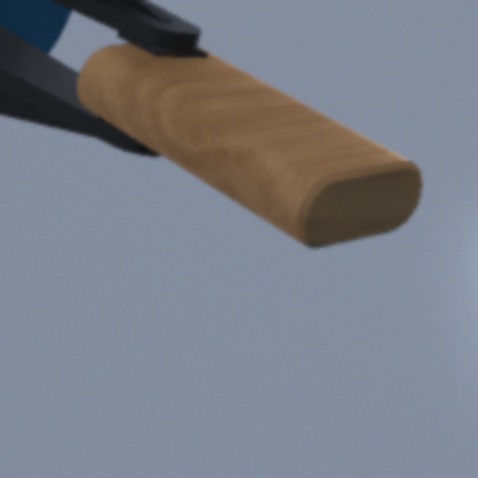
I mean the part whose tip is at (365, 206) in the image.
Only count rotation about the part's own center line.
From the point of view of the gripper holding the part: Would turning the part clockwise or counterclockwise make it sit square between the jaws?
Counterclockwise
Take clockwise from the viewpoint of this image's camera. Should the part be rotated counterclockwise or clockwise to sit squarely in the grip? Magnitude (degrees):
6.2° clockwise
